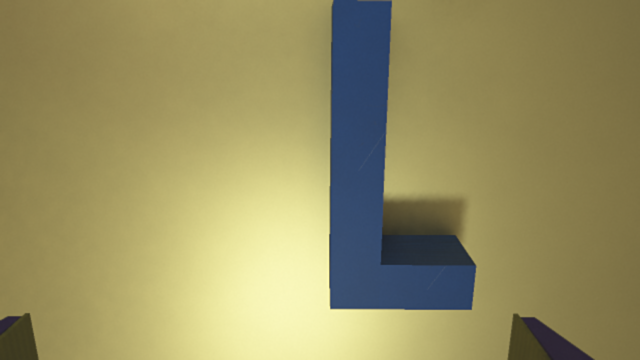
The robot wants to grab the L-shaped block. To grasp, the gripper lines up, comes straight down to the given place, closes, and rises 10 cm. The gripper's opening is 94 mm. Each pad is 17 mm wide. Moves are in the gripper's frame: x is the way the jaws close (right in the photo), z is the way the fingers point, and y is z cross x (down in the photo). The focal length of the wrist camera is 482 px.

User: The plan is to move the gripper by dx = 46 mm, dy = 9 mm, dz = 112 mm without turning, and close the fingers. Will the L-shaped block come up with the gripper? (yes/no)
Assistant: yes
